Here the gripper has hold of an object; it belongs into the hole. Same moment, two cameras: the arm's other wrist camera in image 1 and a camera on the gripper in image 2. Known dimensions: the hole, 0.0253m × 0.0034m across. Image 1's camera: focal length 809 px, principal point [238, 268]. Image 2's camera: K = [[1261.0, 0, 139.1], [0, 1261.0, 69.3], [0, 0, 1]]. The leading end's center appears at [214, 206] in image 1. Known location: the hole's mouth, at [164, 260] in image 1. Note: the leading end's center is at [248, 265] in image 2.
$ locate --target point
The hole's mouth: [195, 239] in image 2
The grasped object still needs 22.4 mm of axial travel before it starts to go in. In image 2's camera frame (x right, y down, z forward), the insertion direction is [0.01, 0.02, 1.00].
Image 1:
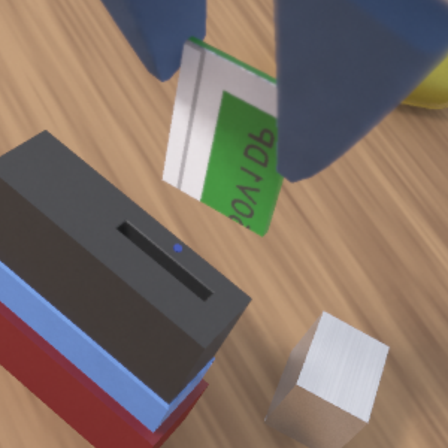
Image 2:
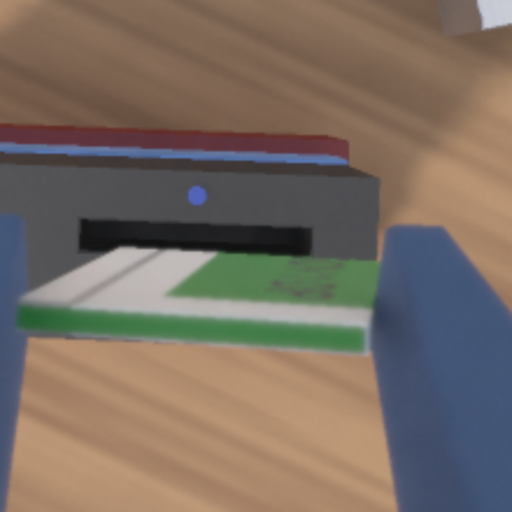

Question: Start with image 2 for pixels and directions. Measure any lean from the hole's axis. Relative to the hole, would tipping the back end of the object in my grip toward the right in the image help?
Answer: Yes
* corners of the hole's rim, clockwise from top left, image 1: [116, 227], [126, 220], [213, 292], [204, 300]
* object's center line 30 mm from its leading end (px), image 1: [243, 76]
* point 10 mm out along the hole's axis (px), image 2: [198, 251]
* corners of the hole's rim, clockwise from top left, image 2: [80, 219], [312, 228], [311, 259], [78, 250]
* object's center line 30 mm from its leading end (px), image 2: [190, 322]
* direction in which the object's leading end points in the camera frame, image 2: [0.22, 0.02, 0.98]
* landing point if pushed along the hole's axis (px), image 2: [233, 237]
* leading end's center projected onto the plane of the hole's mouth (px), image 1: [180, 271]
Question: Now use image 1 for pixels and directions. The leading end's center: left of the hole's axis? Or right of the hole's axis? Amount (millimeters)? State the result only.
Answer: right, 4.1 mm
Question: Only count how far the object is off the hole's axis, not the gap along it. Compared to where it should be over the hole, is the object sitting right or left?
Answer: right
